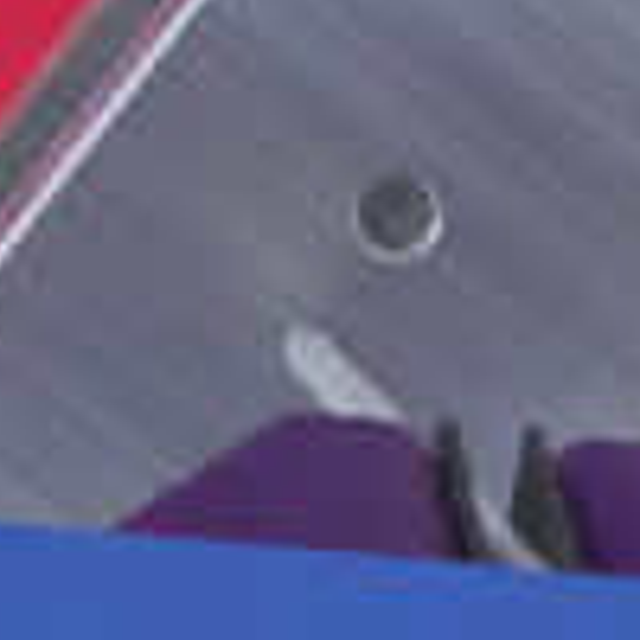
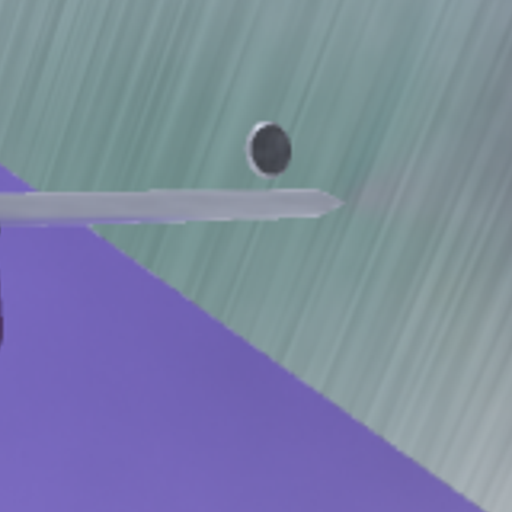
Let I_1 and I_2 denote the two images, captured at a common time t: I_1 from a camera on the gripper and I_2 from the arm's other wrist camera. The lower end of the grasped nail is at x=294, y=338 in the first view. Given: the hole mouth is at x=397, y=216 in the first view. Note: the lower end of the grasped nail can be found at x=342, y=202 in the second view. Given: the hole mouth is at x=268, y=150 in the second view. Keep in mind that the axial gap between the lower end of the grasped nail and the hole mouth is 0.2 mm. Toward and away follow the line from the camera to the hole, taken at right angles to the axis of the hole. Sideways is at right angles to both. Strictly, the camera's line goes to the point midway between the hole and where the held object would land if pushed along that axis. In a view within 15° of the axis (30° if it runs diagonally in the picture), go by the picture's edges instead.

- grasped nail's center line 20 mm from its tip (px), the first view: x=381, y=431
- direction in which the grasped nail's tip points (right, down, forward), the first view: [-0.09, -0.07, 0.99]
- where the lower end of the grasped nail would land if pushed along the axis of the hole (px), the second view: x=343, y=202
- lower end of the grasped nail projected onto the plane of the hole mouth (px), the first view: x=294, y=337
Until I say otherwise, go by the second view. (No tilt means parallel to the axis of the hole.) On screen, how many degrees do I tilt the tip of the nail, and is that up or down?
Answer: 3.4°, up
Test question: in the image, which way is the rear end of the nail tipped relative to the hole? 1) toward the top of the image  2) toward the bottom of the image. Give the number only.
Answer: 1
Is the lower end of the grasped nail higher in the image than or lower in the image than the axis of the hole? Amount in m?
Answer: 0.004 m lower
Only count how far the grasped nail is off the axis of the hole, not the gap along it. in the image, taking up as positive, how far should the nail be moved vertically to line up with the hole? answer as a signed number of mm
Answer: +4 mm
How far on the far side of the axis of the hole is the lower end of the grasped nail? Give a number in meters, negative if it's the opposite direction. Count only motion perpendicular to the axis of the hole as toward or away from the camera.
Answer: -0.006
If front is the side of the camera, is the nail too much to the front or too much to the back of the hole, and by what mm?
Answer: Too much to the front, 6 mm.
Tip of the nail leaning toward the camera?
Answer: Yes
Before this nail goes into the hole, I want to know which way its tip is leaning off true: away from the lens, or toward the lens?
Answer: Toward the lens
